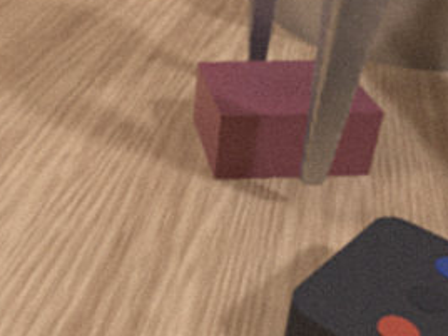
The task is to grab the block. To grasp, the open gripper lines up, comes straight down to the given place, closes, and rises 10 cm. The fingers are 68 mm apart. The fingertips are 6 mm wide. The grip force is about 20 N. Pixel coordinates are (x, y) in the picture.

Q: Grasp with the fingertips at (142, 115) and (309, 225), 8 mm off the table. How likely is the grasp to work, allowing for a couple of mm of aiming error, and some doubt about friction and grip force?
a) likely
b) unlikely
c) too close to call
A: b
